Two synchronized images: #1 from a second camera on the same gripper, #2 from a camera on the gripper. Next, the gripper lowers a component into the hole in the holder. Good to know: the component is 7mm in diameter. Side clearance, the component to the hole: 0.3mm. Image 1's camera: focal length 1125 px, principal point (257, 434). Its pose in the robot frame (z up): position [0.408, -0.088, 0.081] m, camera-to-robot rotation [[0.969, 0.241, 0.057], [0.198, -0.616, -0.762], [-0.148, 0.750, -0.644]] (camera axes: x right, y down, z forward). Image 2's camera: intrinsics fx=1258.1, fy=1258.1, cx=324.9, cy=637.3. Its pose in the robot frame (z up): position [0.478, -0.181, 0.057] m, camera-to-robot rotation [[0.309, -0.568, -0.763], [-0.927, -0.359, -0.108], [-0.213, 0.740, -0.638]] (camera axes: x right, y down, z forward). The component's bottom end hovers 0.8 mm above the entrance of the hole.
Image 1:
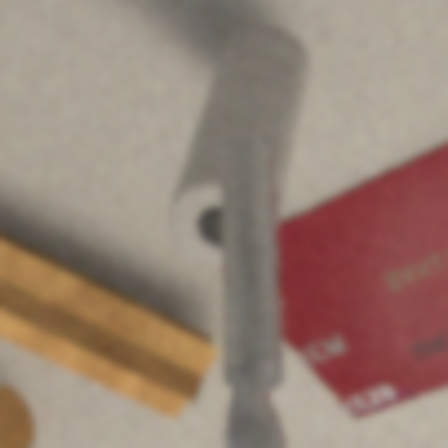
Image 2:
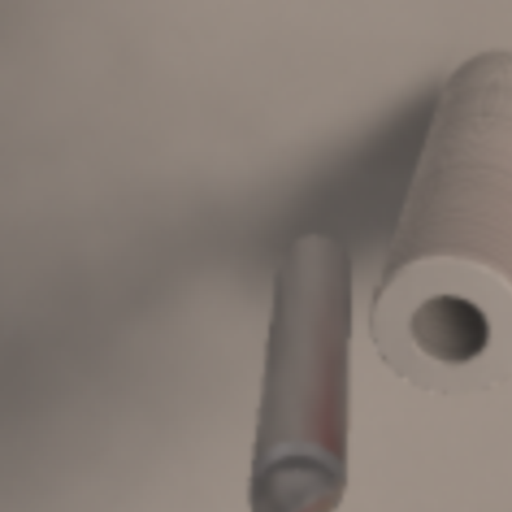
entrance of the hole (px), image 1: (221, 228)
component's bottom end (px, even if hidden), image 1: (248, 155)
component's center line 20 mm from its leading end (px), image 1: (251, 270)
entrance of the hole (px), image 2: (448, 331)
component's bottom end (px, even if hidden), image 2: (314, 268)
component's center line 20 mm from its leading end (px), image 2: (307, 372)
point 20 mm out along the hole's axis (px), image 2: (414, 465)
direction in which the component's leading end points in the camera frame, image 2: [0.03, -0.65, 0.76]
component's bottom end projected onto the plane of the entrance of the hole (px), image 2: (316, 263)
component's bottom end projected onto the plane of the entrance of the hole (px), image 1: (249, 151)
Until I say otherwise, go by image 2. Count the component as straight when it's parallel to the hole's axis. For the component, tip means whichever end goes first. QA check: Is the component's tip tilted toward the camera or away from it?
The tip is tilted 11° away from the camera.
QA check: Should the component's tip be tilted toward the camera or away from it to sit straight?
The tip should be tilted 11° toward the camera.
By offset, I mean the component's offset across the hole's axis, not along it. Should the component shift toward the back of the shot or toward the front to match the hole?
Toward the back
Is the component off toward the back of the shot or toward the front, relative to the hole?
Toward the front
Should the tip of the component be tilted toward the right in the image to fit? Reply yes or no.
yes
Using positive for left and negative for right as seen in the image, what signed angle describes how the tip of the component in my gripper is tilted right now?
8°
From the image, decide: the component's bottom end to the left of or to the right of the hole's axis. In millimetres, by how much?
14.0 mm left
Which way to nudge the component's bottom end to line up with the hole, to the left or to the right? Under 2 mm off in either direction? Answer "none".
right
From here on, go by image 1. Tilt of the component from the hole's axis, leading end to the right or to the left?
left
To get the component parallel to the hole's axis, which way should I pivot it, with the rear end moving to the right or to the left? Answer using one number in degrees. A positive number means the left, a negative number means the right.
12
